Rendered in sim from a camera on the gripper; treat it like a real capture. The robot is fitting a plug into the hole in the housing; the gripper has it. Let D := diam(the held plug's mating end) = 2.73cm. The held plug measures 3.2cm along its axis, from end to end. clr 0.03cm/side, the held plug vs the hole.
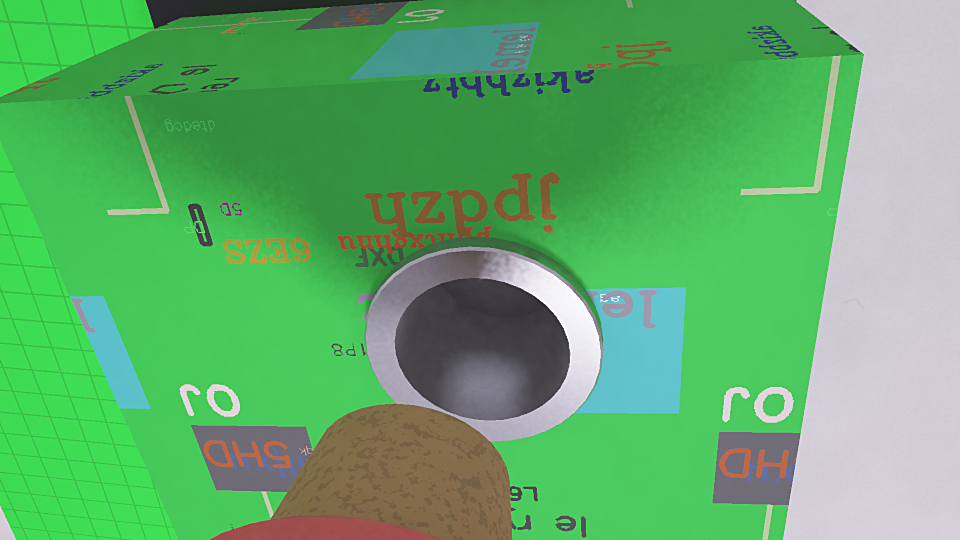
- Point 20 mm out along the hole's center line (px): (462, 443)
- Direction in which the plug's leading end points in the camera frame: [0.11, -0.55, 0.83]
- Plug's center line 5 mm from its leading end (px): (402, 510)
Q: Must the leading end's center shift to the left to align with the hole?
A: No
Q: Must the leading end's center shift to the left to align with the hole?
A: No
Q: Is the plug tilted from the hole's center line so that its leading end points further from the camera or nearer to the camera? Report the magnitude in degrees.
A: Nearer, 3 degrees
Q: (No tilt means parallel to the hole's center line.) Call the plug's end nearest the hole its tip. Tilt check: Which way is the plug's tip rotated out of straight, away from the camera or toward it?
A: The tip is rotated 3° toward the camera.
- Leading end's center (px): (412, 476)
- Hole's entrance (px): (481, 353)
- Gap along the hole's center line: 30.7 mm
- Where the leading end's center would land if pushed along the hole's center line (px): (453, 327)
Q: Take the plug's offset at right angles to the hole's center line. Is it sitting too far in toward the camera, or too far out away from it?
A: Too far in toward the camera
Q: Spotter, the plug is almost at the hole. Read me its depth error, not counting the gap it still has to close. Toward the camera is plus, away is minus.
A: +3.7 mm
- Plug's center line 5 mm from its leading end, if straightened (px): (402, 509)
